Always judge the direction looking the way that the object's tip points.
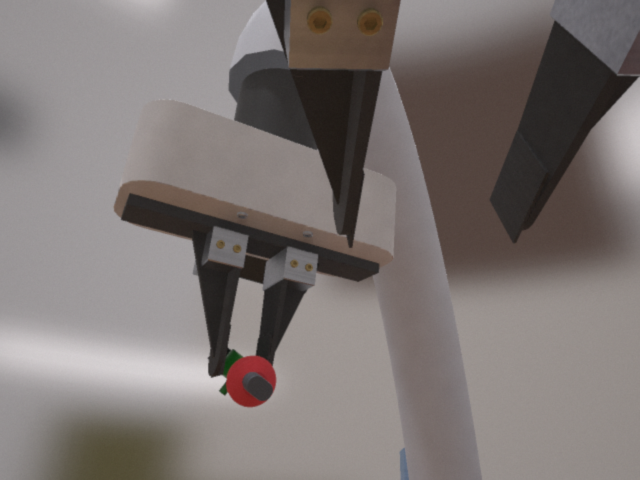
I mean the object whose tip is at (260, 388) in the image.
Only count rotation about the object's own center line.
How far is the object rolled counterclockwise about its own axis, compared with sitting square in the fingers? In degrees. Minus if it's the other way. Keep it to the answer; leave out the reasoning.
+26
